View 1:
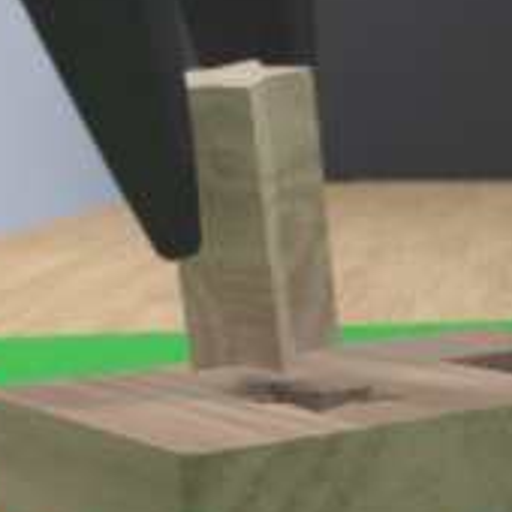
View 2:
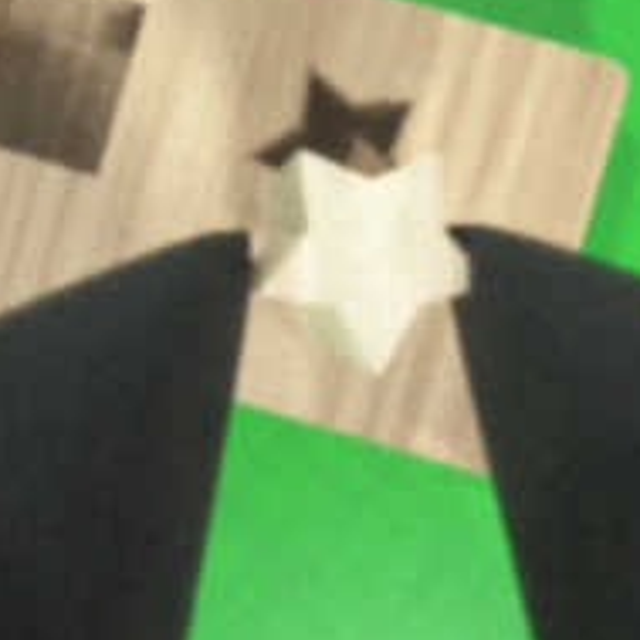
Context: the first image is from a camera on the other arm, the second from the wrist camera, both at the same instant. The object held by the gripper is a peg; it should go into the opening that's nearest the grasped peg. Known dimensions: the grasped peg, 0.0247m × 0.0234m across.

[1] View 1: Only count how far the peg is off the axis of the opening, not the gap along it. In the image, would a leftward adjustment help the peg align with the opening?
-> No
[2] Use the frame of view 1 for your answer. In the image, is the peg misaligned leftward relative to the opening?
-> Yes
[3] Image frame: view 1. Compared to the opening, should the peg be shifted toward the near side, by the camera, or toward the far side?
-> Toward the near side, 13 mm.
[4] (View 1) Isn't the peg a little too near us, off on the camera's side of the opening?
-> No
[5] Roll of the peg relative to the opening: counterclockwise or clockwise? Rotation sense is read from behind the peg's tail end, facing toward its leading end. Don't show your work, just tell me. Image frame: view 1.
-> Counterclockwise
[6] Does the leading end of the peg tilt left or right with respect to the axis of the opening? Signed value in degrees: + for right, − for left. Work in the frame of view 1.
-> 5
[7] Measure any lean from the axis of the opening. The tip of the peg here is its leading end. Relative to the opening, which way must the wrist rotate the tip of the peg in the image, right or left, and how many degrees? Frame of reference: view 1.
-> Left, 5 degrees
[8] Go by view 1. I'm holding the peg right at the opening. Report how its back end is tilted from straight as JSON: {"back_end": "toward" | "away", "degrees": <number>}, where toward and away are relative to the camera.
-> {"back_end": "toward", "degrees": 10}
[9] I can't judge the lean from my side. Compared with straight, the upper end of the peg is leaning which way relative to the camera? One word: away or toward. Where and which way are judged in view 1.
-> toward
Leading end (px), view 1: [259, 350]
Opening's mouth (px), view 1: [319, 395]
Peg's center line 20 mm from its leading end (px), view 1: [244, 228]
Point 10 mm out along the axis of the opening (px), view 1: [318, 330]
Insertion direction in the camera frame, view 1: [0.01, 0.96, 0.26]
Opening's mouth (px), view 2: [341, 154]
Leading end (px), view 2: [313, 256]
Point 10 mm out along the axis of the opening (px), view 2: [341, 149]
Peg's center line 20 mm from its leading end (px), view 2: [336, 253]
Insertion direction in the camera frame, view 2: [0.02, -0.01, 1.00]
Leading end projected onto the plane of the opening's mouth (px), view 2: [314, 255]
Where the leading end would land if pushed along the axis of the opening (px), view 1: [260, 382]
